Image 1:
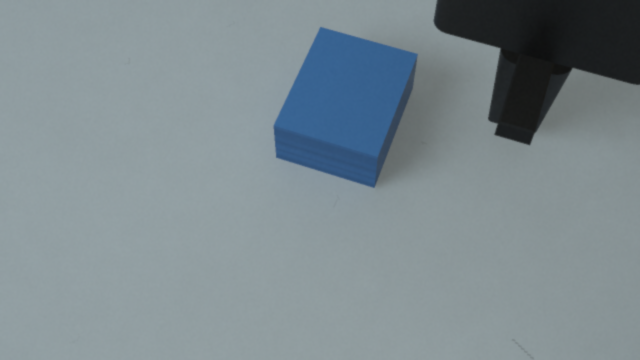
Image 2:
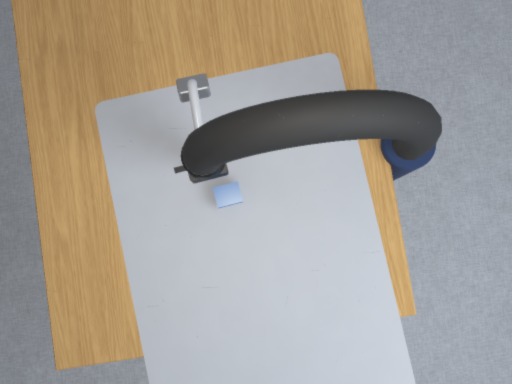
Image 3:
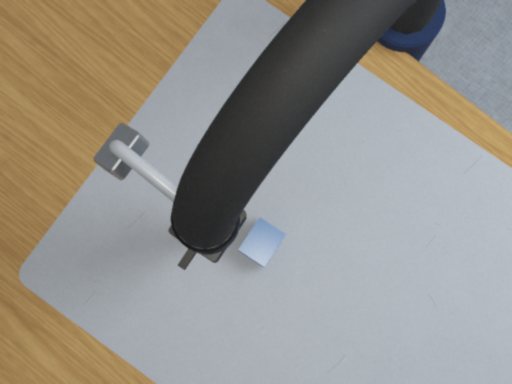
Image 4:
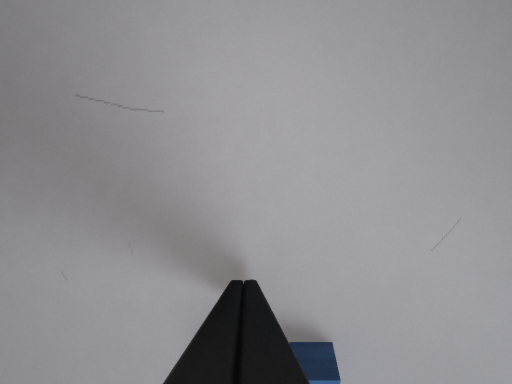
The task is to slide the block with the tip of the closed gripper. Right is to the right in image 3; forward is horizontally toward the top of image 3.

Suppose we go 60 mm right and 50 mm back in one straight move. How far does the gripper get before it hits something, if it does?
About 28 mm
